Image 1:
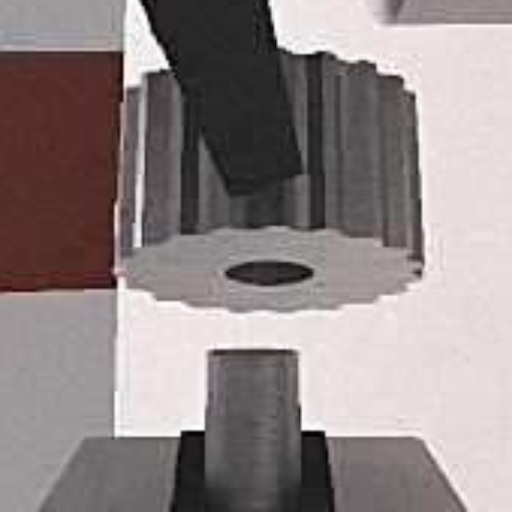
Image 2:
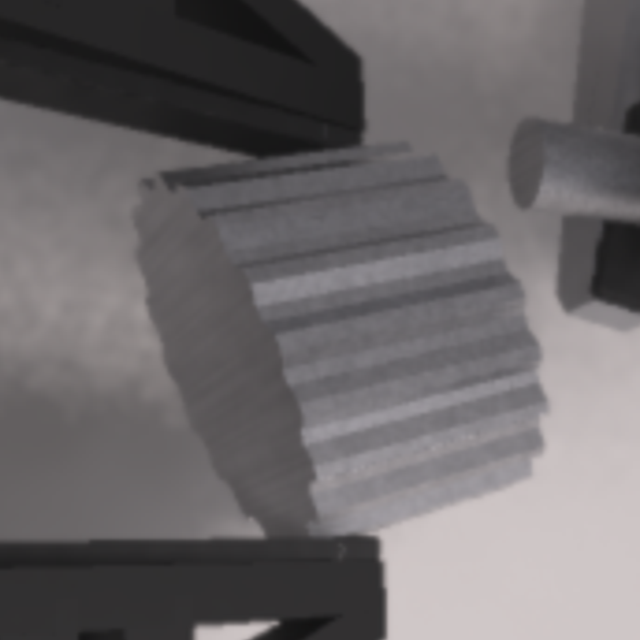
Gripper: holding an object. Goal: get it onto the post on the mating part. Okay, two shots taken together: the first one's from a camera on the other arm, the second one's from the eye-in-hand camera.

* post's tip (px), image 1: (252, 352)
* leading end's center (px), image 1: (269, 273)
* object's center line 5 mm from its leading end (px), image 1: (269, 207)
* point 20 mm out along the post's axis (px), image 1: (252, 54)
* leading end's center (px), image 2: (453, 319)
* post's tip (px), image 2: (525, 163)
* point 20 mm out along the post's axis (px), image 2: (161, 107)
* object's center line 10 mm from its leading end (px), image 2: (284, 357)
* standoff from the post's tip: 4.7 mm
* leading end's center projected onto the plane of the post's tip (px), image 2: (527, 324)
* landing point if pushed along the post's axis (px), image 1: (269, 339)
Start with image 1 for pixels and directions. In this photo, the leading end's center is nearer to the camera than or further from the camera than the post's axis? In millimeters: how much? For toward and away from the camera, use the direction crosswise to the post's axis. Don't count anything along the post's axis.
further, 11.1 mm
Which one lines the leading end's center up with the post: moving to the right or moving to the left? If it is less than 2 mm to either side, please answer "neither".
neither
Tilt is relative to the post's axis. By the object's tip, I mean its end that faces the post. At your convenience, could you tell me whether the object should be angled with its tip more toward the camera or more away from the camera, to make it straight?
Away
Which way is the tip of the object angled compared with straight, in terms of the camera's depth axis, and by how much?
Toward the camera, 18°
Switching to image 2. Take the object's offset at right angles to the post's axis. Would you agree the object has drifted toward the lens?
Yes
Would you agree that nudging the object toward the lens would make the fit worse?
Yes
